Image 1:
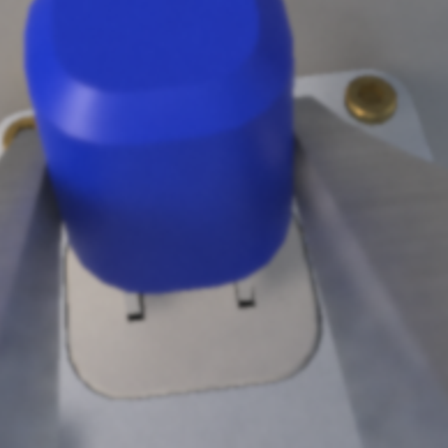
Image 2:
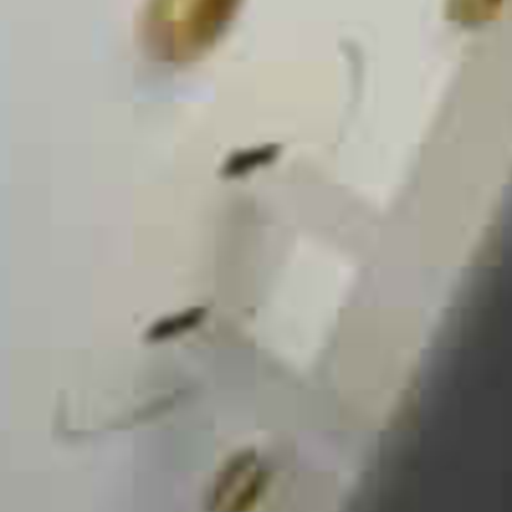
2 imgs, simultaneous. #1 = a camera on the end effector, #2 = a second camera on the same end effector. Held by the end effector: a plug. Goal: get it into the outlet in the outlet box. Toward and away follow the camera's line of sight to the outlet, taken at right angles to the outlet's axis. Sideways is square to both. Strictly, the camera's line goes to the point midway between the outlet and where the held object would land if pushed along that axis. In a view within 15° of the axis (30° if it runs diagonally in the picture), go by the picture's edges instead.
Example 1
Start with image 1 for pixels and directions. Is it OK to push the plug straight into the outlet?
Yes. It's lined up and straight, so slide it straight in.
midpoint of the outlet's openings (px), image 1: (188, 285)
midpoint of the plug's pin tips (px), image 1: (186, 281)
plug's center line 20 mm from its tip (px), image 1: (174, 186)
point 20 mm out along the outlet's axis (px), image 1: (176, 191)
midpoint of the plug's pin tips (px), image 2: (229, 253)
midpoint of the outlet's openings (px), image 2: (213, 243)
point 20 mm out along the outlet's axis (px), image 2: (467, 415)
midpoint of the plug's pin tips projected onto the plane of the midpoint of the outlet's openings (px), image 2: (213, 242)
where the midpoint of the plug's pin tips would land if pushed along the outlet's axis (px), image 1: (187, 286)
